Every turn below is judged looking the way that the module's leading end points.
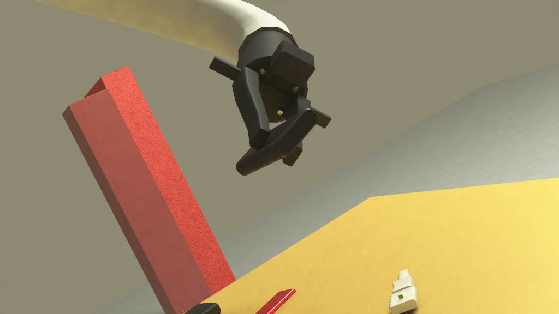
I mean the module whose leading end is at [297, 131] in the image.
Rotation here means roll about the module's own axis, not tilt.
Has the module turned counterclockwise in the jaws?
yes
